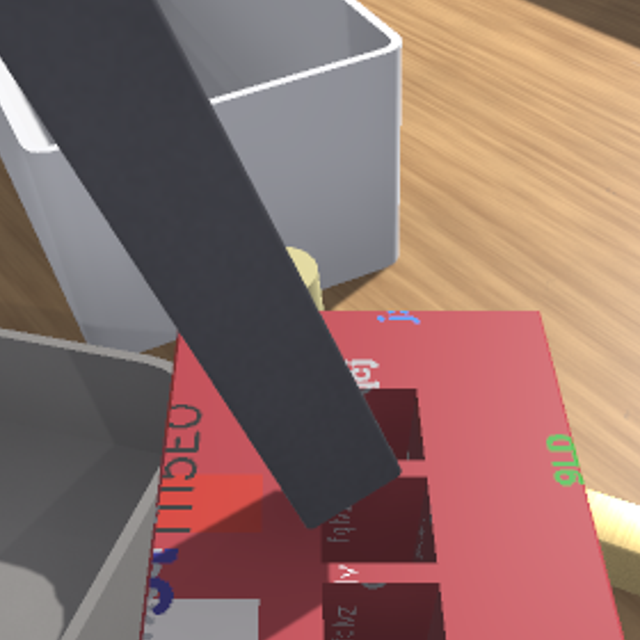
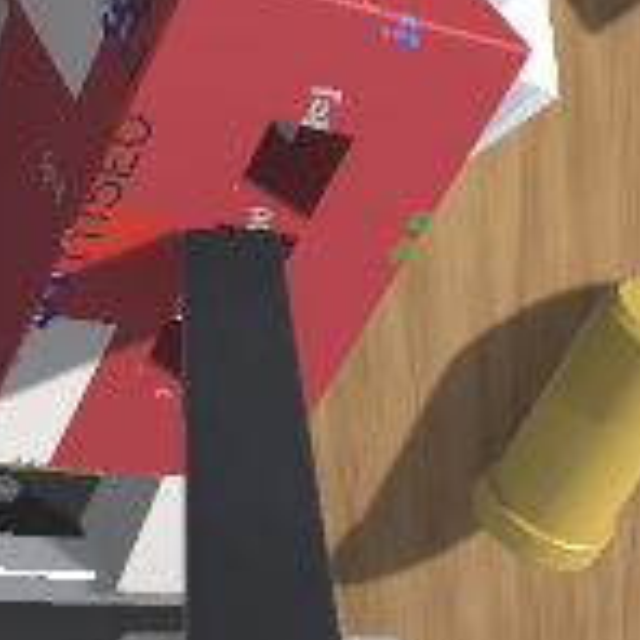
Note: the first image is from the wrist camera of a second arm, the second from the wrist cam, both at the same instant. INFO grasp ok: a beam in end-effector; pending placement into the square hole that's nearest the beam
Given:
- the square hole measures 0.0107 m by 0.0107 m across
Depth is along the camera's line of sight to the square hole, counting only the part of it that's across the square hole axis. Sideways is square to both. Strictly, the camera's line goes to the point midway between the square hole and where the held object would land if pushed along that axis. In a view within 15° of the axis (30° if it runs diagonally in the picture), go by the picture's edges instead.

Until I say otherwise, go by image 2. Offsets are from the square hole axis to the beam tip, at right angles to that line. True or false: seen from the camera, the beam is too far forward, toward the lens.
True
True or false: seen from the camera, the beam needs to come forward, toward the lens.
False
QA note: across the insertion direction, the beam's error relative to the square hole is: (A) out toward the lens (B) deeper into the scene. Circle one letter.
A
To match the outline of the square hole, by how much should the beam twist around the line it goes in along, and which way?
Clockwise, 21°.
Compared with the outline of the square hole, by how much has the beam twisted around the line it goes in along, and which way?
Anticlockwise, 21°.
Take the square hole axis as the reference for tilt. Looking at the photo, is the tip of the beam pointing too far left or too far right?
It's pointing too far right.
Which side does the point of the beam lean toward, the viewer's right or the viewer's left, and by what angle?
The viewer's right, 10°
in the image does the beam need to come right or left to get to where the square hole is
right
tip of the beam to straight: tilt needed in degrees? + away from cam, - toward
-26°
